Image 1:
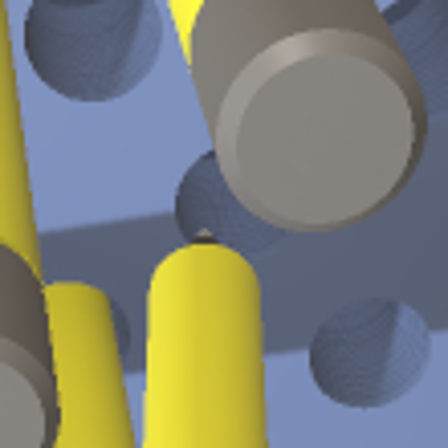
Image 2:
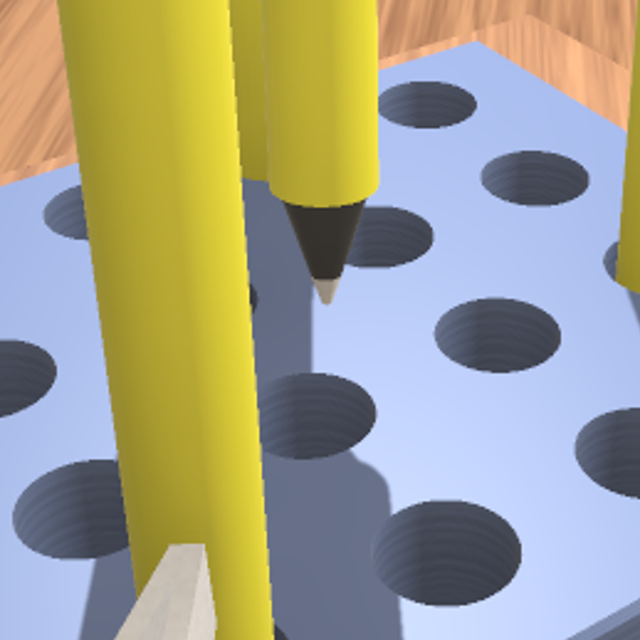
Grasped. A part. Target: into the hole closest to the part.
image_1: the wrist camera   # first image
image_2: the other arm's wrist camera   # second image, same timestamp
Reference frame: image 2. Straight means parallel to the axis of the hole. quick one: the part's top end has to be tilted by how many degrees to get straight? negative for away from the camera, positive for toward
+7°

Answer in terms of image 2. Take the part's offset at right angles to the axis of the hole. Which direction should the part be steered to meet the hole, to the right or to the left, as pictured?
It should be steered to the left.

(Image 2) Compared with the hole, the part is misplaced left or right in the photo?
Right

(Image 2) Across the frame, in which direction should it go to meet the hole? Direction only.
left

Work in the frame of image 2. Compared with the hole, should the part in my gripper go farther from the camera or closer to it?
It should go closer to the camera.
